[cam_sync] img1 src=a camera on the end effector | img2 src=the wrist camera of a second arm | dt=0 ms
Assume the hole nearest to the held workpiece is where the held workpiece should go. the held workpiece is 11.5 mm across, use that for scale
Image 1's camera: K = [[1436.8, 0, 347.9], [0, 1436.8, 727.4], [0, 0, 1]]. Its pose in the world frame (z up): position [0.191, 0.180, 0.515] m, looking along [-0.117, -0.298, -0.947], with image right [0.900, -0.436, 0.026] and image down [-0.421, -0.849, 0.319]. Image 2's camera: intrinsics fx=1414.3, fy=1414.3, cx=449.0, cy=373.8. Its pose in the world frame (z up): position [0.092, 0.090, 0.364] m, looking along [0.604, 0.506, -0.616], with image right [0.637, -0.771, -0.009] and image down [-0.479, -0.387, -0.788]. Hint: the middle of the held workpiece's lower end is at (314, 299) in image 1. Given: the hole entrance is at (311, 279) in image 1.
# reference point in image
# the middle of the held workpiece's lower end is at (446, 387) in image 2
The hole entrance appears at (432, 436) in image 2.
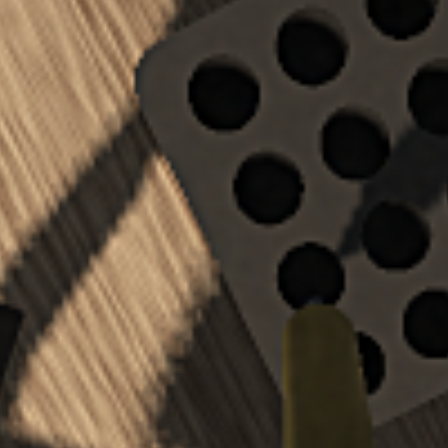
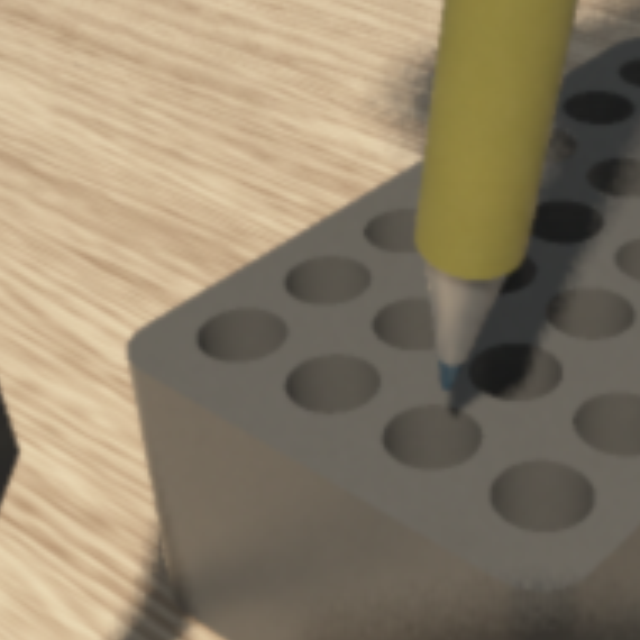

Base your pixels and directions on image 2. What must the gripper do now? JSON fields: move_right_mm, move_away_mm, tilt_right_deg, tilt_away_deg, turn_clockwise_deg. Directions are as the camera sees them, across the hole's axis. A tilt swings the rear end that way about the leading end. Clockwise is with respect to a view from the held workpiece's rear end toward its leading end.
{"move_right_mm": -1.7, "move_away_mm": 2.7, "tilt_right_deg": -6, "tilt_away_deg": 12, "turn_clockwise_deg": 0}
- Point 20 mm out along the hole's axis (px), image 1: (311, 281)
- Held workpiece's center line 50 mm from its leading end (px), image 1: (325, 398)
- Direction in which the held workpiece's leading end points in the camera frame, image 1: [-0.05, -0.53, 0.85]
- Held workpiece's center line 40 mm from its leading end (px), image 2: (491, 111)
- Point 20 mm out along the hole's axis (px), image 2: (429, 299)
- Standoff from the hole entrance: 0.96 cm
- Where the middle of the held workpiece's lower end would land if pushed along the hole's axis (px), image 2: (447, 450)
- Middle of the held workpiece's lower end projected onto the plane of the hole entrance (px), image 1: (314, 297)
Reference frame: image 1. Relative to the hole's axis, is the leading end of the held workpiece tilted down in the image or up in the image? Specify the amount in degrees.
Up, 13 degrees
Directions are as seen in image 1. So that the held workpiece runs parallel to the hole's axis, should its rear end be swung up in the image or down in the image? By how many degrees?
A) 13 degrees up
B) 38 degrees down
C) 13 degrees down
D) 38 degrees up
A
